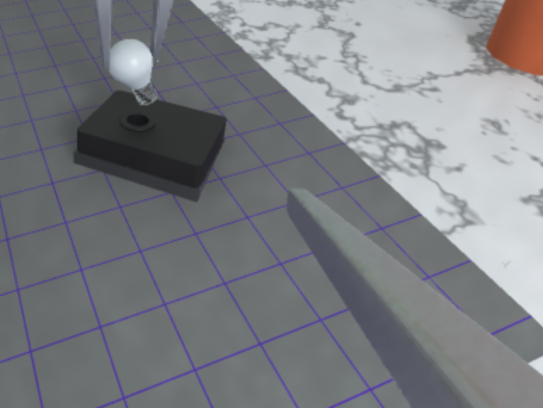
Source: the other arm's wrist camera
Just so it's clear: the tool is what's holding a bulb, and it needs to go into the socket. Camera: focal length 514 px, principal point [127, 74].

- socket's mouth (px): [137, 119]
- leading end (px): [148, 99]
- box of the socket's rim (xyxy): [126, 114, 149, 125]
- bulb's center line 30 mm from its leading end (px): [127, 56]
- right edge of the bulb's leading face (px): [157, 96]
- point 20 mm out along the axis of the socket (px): [139, 88]
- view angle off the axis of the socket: 59 deg
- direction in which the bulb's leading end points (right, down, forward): [0.39, 0.78, 0.49]
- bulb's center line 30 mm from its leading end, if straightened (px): [151, 50]
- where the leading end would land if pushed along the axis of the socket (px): [147, 117]
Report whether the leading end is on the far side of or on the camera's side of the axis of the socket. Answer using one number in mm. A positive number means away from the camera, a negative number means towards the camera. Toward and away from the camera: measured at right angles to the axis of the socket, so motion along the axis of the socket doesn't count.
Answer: +3.2
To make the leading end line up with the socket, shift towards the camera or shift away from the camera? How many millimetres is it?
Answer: towards, 3.2 mm
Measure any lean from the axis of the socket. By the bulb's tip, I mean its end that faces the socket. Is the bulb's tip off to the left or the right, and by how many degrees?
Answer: The right, 25°
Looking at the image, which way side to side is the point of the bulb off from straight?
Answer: Right
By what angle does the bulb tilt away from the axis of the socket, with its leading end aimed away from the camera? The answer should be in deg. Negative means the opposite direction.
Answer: +7
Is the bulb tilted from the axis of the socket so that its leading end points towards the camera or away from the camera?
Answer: away
